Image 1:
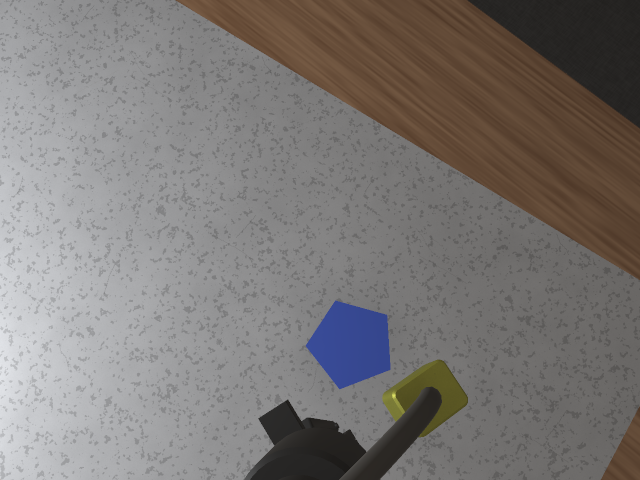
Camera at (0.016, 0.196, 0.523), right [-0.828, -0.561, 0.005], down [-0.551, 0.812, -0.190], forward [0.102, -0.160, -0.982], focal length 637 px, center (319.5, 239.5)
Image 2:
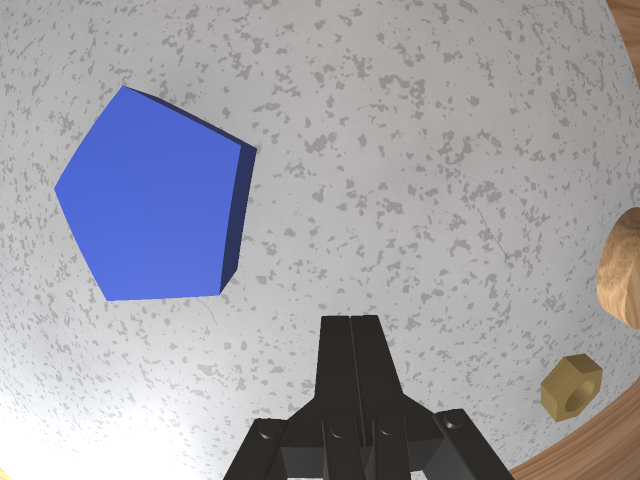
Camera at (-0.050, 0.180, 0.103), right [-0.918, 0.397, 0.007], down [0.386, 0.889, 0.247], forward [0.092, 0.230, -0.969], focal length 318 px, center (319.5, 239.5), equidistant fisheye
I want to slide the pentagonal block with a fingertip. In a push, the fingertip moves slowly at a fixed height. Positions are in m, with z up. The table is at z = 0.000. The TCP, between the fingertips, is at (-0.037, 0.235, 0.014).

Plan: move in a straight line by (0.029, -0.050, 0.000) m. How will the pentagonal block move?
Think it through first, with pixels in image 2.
The push goes from (348, 338) to (198, 235).
In image 2, it goes mostly left.
The center of mass is at (153, 200). Projected to the push's height, it's at (149, 201).
The push's line passes through the center of mass.
Pushing left, through the center of mass, slides it with almost no turn.
Answer: It slides along with almost no turn.
